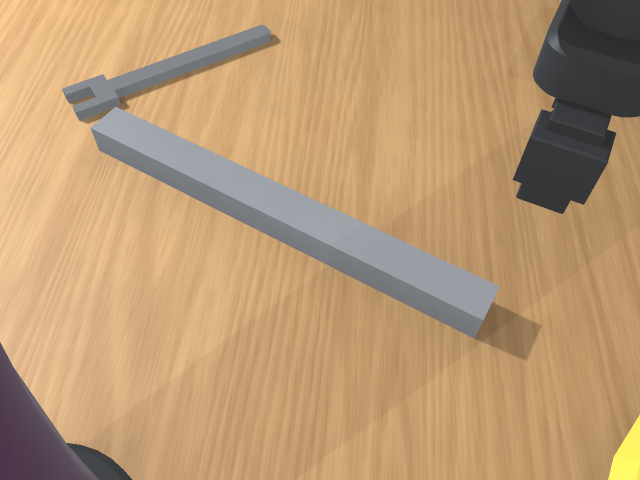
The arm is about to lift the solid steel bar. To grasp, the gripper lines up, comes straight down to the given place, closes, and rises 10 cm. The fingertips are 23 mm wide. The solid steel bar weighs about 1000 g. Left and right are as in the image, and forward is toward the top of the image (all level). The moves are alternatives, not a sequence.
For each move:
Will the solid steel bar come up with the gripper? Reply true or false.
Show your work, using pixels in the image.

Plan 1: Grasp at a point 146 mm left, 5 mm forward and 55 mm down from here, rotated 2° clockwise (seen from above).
Open fingertips: (253, 245) and (305, 174)
Their height above the table: 14 mm
Way in: clear.
The fingers overlap it by 6 mm from their tips.
Width at the pads: 24 mm
Once gripped, the pads press on it head-on.
Weight: about 1000 g
Center of mass: (276, 210), 3 mm horizontally from the middle of where it's gripped
The pads can hold that.
Answer: true

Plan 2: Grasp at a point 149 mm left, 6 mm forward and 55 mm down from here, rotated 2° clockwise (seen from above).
Open fingertips: (248, 243) and (301, 173)
Their height above the table: 14 mm
Way in: clear.
The fingers overlap it by 7 mm from their tips.
Width at the pads: 24 mm
Once gripped, the pads press on it head-on.
Weight: about 1000 g
Center of mass: (276, 210), 1 mm horizontally from the middle of where it's gripped
The pads can hold that.
Answer: true

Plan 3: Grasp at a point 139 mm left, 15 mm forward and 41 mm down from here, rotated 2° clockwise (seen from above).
Open fingertips: (265, 215) and (317, 146)
Their height above the table: 28 mm
Way in: clear.
Between the pads: nothing. They close 7 mm short of it.
Answer: false
